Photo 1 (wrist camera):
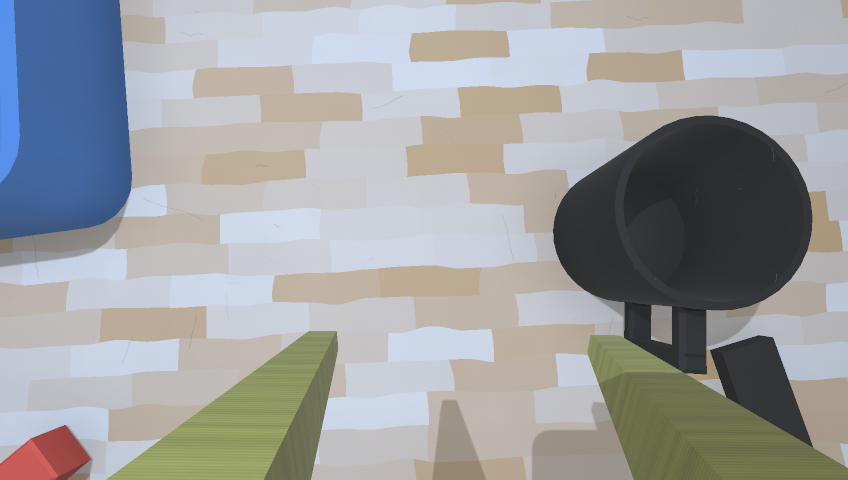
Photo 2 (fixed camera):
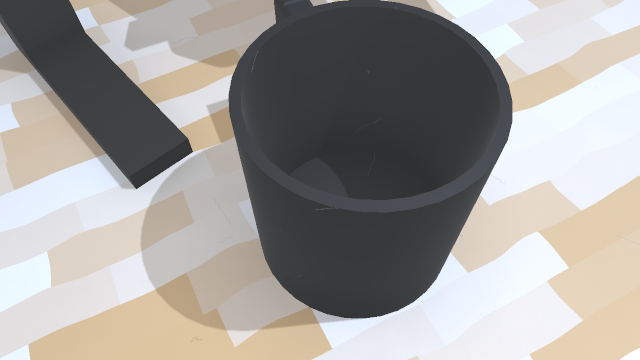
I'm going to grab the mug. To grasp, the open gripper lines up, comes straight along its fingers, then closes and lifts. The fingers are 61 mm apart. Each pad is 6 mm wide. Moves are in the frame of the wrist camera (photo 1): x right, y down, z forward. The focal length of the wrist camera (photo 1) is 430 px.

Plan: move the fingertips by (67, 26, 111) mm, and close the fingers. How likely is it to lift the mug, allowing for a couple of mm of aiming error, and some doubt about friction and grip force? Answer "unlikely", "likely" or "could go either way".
unlikely
